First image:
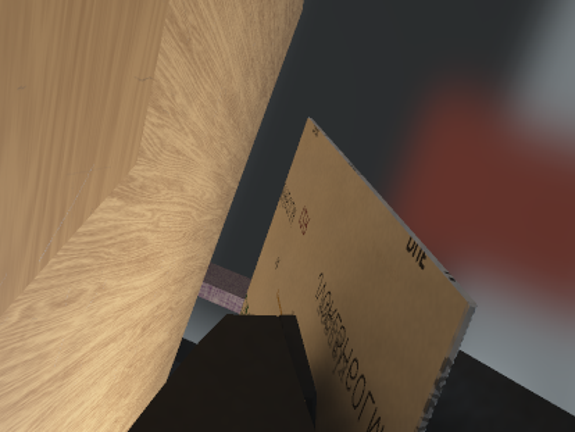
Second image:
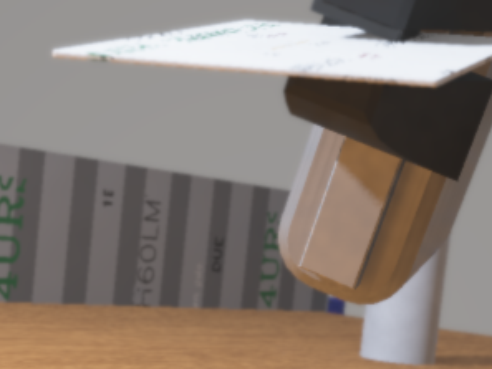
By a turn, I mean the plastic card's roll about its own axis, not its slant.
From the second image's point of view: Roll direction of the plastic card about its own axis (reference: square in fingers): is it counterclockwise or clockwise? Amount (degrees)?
16° counterclockwise
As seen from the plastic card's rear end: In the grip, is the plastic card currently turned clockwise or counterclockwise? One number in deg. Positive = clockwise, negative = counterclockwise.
+16
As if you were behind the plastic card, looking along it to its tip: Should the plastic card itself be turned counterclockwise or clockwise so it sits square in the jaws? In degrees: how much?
16° counterclockwise
